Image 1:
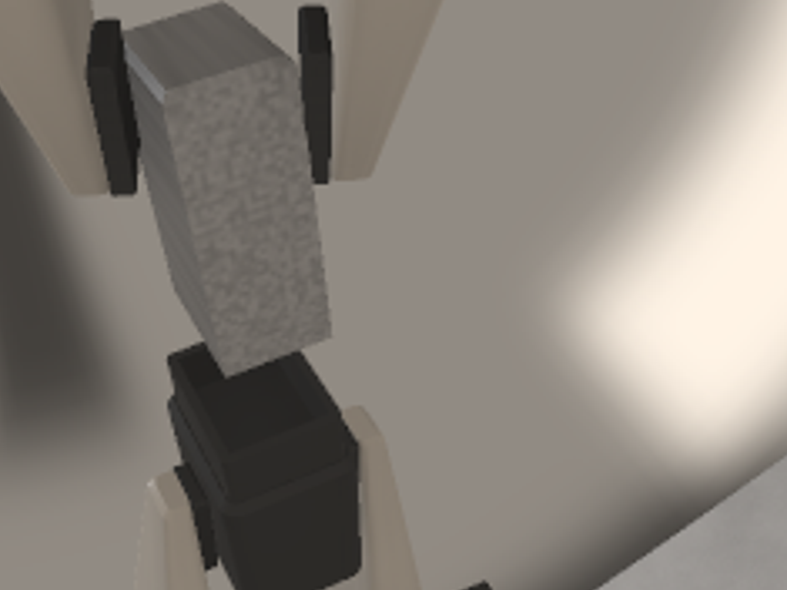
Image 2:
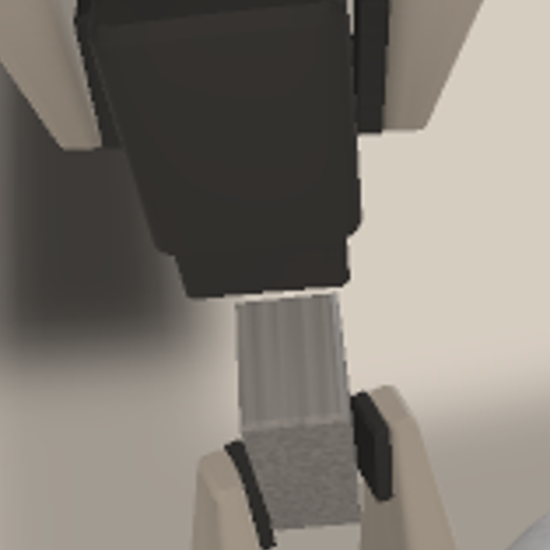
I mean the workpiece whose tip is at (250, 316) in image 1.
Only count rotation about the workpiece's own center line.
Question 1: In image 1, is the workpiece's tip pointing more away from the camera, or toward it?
away
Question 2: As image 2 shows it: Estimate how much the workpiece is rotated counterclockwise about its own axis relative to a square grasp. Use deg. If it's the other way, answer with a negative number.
-21
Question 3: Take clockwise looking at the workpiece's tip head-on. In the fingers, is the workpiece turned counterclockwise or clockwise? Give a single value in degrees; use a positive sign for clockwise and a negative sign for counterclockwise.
21
